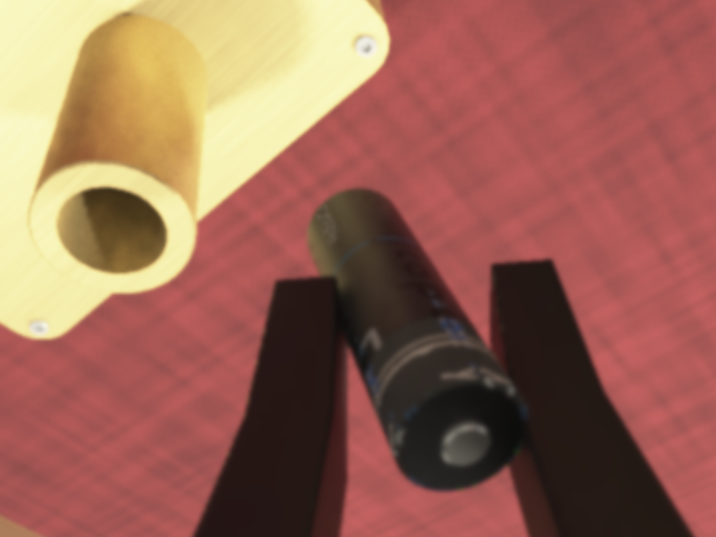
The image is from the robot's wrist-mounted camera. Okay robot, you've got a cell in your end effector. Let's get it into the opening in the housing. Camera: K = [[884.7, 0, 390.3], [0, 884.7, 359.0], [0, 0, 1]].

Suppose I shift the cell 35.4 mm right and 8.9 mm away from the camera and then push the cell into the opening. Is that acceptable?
Not yet. That move goes the wrong way. Swing the cell's back end 7 degrees left and 12 degrees away from the camera, pivoting on its tip. Move the cell 35.4 mm left and 8.9 mm away from the camera. Then push it straight in.
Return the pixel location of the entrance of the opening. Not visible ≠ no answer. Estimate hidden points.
(112, 232)
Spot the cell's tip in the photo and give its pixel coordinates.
(354, 233)
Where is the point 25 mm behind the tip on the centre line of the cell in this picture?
(398, 317)
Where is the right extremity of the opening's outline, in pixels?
(168, 235)
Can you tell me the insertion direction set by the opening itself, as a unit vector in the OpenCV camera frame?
[-0.11, -0.70, 0.71]
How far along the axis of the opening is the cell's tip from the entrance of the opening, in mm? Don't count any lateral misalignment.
8.7 mm
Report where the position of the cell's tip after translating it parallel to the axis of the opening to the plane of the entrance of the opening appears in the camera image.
(350, 199)
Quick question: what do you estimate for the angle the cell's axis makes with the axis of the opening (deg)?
14
